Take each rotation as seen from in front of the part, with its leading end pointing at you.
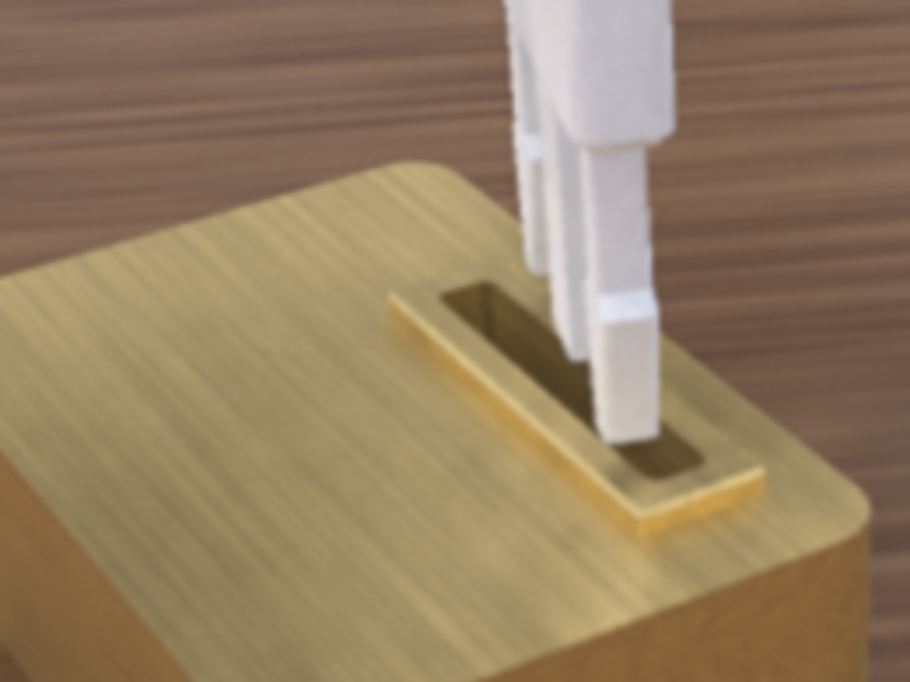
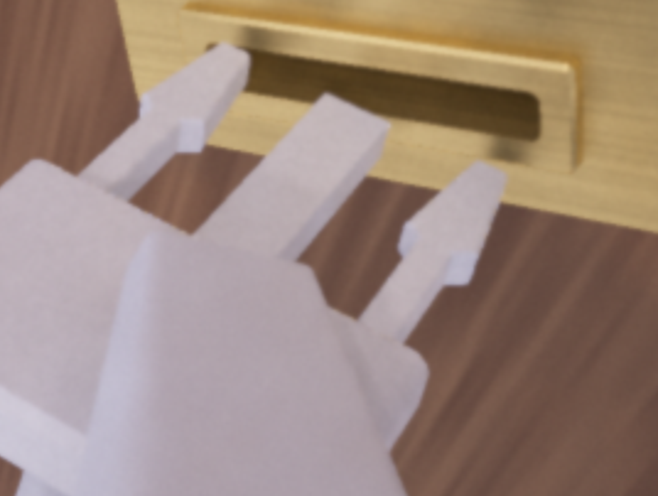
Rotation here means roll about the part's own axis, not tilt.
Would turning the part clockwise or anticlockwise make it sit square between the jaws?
anticlockwise
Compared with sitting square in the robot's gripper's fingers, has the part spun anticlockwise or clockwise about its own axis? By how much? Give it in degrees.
clockwise, 18°
